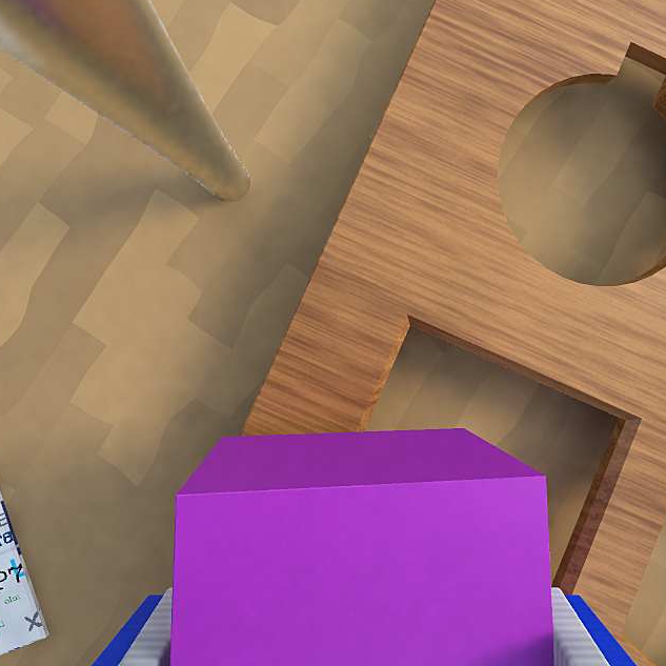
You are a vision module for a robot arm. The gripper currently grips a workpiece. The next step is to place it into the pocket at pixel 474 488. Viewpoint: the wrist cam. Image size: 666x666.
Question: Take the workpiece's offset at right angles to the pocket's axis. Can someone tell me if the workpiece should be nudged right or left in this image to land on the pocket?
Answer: It should be nudged right.

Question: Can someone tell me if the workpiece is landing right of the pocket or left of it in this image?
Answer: It's landing left of it.

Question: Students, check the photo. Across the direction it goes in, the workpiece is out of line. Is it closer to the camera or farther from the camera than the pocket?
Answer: Farther

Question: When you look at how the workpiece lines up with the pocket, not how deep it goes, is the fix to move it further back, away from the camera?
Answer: No

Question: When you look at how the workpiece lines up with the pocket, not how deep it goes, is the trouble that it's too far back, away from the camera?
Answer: Yes

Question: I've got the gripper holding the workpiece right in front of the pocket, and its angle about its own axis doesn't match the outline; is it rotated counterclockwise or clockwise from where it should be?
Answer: It's rotated 24° counterclockwise from where it should be.

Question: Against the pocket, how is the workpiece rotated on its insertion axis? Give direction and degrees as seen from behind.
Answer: Anticlockwise 24°

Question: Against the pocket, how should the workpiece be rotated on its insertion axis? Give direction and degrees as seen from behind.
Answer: Clockwise 24°

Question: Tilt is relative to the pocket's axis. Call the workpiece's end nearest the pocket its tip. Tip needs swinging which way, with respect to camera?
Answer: Toward the camera.

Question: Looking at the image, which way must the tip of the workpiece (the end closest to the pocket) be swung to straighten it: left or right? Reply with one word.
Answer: right

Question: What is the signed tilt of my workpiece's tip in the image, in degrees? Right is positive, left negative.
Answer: -6°
